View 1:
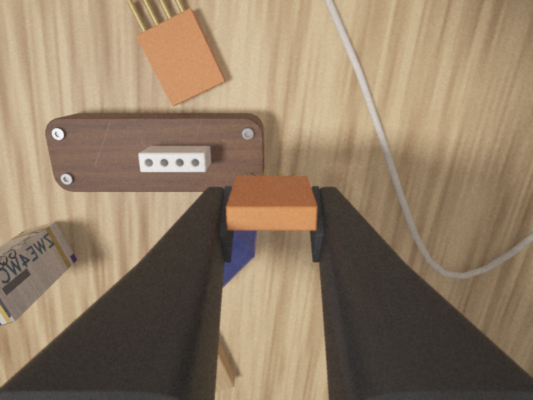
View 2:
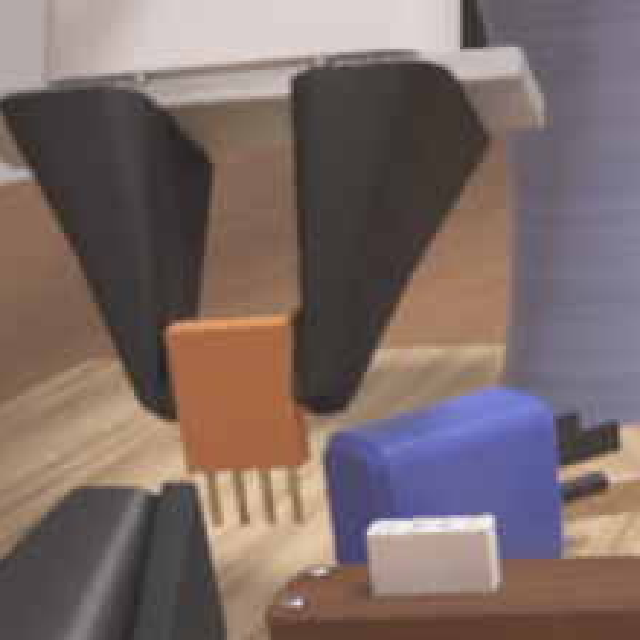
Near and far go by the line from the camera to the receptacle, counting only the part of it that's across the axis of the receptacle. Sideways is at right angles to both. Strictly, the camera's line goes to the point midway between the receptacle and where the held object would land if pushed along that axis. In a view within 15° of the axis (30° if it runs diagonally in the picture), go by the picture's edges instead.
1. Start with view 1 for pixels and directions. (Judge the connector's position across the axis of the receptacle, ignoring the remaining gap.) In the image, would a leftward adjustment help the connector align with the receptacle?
Yes
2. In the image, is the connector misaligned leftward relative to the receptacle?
No
